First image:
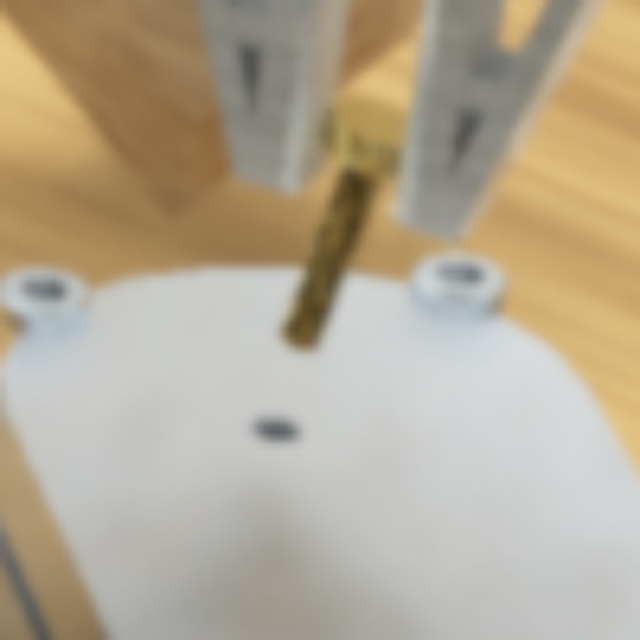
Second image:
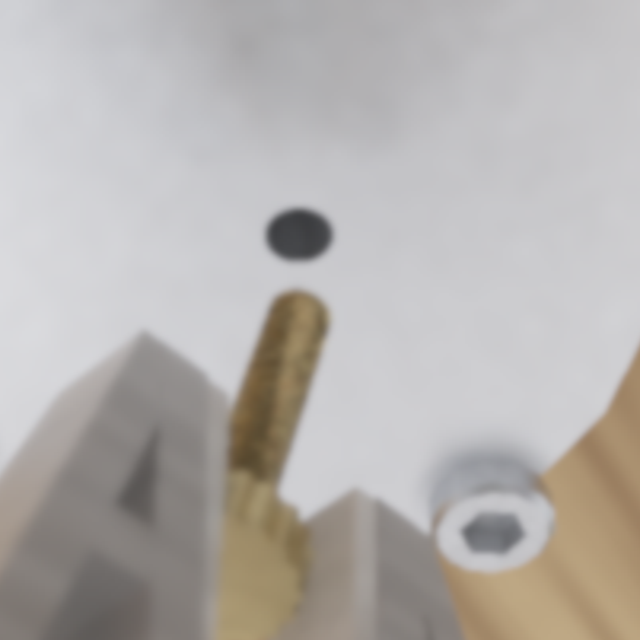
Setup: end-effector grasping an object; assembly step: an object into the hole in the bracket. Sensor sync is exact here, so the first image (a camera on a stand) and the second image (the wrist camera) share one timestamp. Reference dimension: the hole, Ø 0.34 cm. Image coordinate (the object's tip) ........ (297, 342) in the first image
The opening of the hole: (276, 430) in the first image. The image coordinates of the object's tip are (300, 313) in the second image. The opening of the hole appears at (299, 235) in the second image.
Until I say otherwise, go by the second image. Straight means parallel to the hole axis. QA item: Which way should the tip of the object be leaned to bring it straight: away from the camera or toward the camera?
The tip should be leaned 3° toward the camera.
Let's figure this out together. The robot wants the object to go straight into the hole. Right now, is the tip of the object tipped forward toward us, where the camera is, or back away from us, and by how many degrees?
Back away from us, 3 degrees.
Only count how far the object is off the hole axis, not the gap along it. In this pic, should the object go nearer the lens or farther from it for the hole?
Farther
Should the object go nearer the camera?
No
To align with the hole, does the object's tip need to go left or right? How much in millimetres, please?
0 mm
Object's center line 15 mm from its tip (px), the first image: (371, 149)
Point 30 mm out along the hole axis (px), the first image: (322, 31)
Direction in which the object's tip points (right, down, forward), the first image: [-0.30, 0.86, 0.41]
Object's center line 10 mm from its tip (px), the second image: (250, 460)
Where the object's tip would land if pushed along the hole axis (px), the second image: (297, 208)
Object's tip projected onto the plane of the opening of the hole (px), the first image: (286, 441)
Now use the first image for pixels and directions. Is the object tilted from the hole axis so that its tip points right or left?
Left
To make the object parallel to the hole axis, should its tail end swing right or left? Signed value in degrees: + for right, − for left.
-13
